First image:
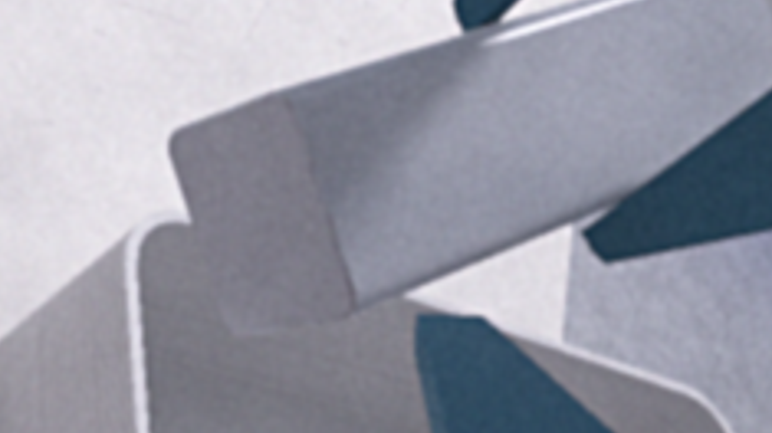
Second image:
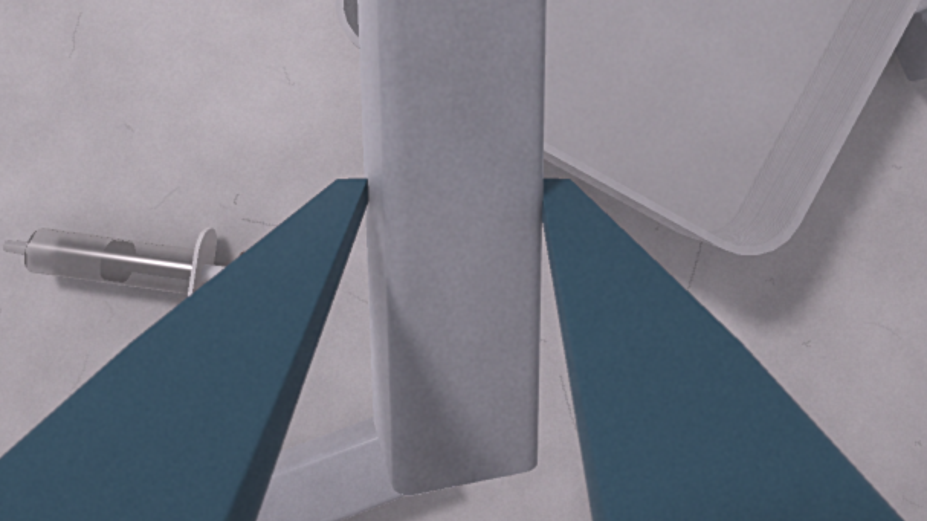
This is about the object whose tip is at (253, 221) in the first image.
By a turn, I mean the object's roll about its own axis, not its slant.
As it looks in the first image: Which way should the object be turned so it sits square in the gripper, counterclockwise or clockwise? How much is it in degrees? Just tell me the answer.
17 degrees counterclockwise
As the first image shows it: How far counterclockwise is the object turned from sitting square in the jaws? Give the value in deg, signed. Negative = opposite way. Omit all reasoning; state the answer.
-17
